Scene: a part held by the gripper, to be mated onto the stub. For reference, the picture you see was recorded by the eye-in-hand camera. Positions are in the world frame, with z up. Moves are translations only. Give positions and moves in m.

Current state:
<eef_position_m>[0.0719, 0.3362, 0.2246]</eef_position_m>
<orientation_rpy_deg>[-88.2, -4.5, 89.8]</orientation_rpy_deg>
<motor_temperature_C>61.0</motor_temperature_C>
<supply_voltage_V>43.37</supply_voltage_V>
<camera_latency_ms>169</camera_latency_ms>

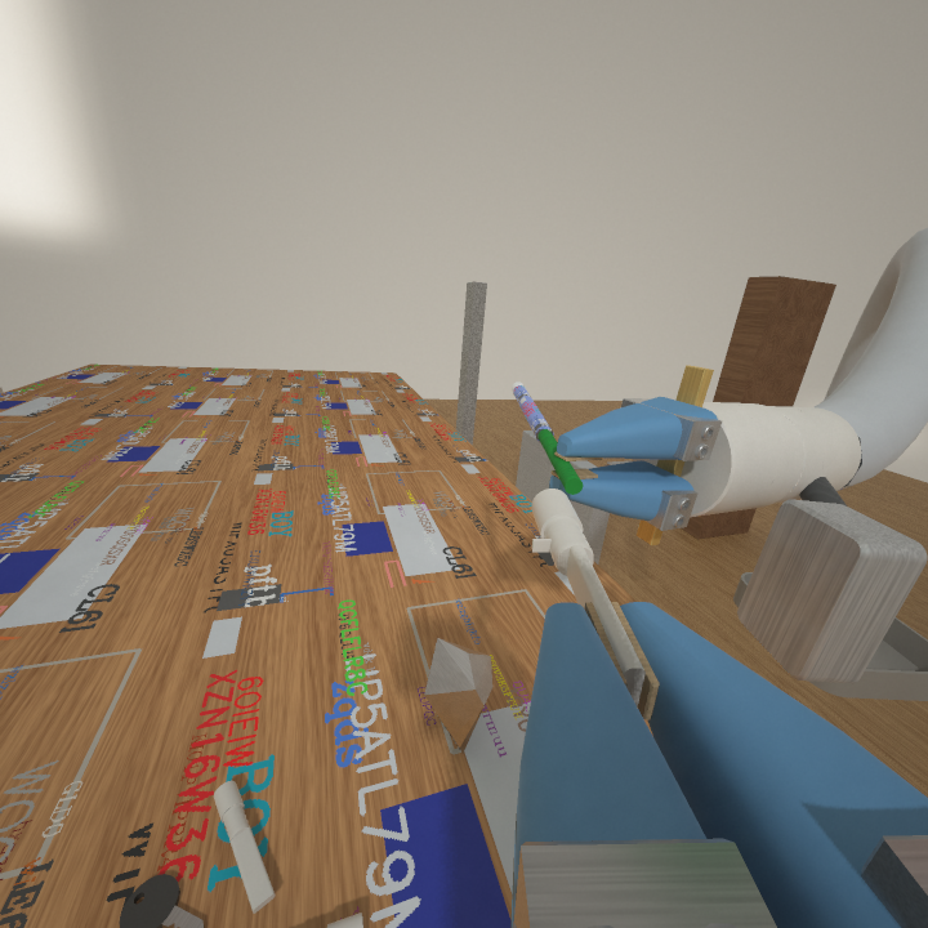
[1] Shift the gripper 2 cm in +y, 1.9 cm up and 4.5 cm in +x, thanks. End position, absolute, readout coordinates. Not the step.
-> [0.1169, 0.3562, 0.2436]
